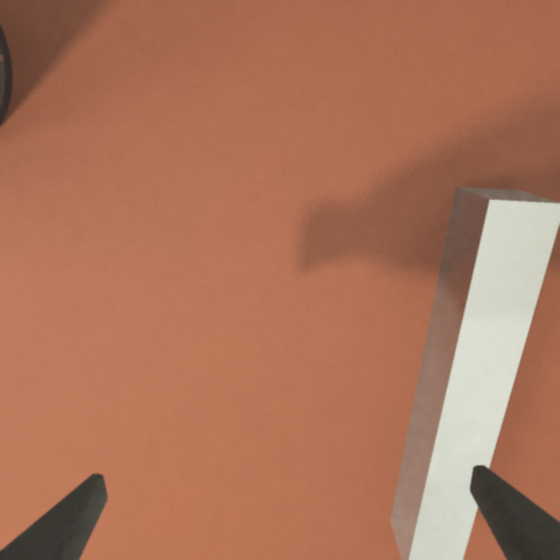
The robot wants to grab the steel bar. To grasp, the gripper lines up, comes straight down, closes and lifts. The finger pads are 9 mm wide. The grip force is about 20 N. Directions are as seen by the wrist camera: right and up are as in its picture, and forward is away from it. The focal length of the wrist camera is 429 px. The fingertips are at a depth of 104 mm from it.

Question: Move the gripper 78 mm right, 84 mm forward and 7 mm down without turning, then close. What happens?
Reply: It's held firmly, and lifts cleanly.
